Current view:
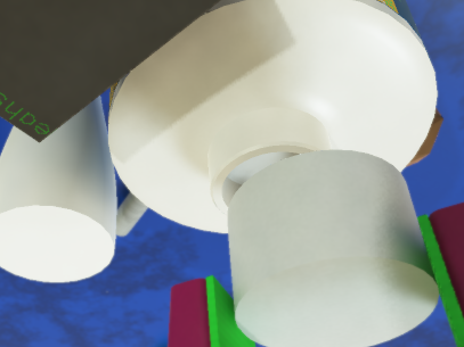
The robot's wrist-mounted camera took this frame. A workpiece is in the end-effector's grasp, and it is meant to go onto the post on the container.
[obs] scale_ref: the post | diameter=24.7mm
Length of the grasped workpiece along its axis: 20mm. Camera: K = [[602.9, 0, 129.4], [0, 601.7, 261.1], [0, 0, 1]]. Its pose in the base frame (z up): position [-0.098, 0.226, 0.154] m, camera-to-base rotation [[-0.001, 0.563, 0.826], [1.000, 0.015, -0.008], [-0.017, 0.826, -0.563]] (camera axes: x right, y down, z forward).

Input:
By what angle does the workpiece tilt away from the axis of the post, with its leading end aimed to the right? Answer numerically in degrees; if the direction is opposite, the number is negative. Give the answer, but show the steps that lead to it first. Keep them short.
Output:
Leading end at [314, 210]
20 mm back along its center line: [333, 310]
If it were straight, that would be at [334, 310]
The difference has a component of 1.4 px to the left
At about 6.78 px/mm, that's 1.4 / 6.78 = 0.2 mm
Its tail end leans asin(0.2 / 20) = 1° that way, so its leading end points to the right
Answer: 1
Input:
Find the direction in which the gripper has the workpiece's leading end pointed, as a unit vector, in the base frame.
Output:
[0.00, 0.01, -1.00]
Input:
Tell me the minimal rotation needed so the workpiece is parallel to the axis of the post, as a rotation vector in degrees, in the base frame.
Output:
[-1, 0, 0]
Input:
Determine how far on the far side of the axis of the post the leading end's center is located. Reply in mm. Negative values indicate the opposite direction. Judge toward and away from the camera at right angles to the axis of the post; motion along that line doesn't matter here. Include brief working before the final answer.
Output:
Leading end at [314, 210], post at [273, 188]
Gap along the axis ≈ 12.9 mm
Pushed straight on, it lands at [303, 155]
Its miss has a component of 25.7 px nearer to the camera
Scale that way ≈ 3.45 px/mm
Offset = 25.7 / 3.45 = 7.4 mm
Answer: -7.4
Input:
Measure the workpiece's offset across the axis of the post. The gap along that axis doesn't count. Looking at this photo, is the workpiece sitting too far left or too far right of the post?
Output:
It's sitting too far right.
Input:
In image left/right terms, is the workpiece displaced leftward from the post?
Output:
No
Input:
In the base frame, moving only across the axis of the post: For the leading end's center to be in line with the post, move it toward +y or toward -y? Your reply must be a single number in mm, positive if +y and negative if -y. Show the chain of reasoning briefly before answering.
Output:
Move to the right ≈ -6.6 mm, along [-0.32, 0.95, 0.00]
Move further from the camera ≈ 7.4 mm, along [0.95, 0.32, 0.00]
y: -6.6 × 0.95 + 7.4 × 0.32 = -3.9 mm
Answer: -3.9
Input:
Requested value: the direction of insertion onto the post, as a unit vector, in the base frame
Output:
[0.00, 0.00, -1.00]
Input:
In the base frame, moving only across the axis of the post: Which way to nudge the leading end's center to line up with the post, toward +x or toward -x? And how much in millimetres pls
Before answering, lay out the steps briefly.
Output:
Move to the right ≈ -6.6 mm, along [-0.32, 0.95, 0.00]
Move further from the camera ≈ 7.4 mm, along [0.95, 0.32, 0.00]
x: -6.6 × -0.32 + 7.4 × 0.95 = 9.1 mm
Answer: 9.1 mm +x
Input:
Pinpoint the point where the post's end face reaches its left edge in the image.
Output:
[214, 199]
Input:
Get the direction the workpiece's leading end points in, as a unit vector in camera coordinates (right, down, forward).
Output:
[0.03, -0.83, 0.56]
